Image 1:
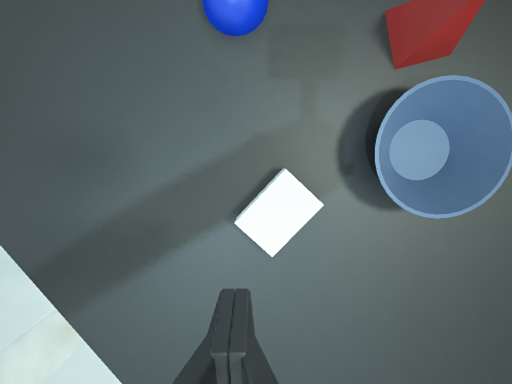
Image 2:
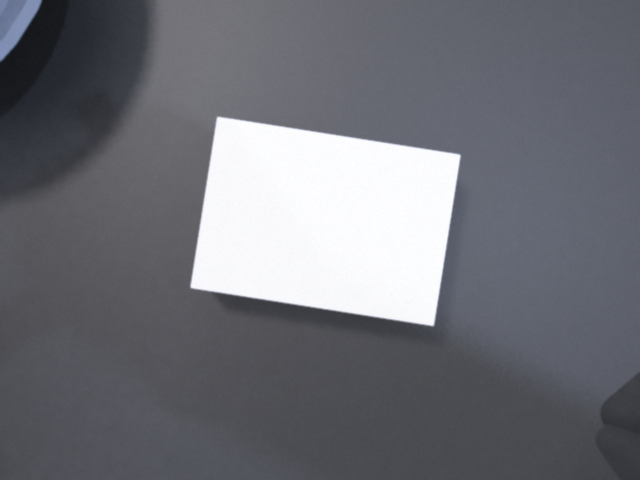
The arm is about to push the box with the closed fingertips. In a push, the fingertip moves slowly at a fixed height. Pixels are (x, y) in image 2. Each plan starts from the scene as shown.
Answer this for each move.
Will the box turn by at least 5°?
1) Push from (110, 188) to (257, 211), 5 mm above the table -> No.
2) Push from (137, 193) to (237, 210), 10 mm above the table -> No.
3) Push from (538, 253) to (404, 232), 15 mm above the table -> No.
